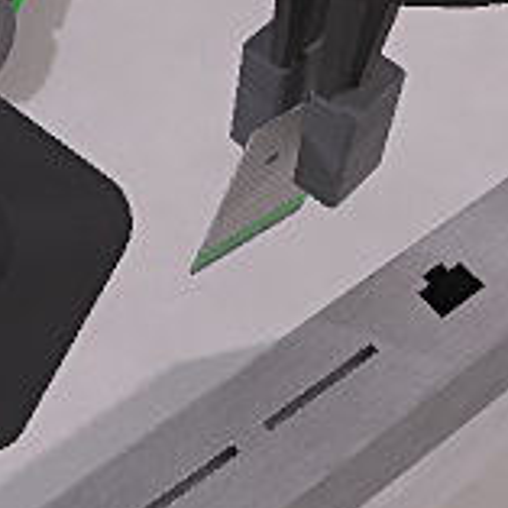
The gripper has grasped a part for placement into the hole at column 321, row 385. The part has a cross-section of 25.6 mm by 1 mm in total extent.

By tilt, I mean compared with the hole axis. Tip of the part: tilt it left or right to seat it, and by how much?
Right by 7.9°
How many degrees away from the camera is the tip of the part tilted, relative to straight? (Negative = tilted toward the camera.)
8.5°
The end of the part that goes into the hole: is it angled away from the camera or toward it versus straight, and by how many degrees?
Away from the camera, 8.5°
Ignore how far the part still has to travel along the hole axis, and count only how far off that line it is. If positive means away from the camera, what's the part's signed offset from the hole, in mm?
+25 mm
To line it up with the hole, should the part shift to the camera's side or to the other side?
the camera's side
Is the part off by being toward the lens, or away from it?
Away from the lens, 25 mm.
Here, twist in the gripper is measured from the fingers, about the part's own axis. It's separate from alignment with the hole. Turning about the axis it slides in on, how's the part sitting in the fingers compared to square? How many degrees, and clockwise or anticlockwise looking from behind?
13.1 degrees clockwise
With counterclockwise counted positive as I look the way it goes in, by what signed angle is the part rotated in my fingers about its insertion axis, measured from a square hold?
-13.1°
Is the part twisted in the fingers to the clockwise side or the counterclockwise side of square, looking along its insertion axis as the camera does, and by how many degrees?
the clockwise side, 13.1 degrees
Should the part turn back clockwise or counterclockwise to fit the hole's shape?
counterclockwise
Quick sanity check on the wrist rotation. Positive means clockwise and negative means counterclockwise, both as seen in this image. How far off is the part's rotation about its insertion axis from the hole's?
2.4°
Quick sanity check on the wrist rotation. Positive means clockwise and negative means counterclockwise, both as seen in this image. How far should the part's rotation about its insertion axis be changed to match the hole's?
-2.4°
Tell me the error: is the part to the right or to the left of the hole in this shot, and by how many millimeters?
To the left, 20 millimeters
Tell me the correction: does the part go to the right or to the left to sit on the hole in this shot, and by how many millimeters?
To the right, 20 millimeters
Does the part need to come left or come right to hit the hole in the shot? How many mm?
Right, 20 mm
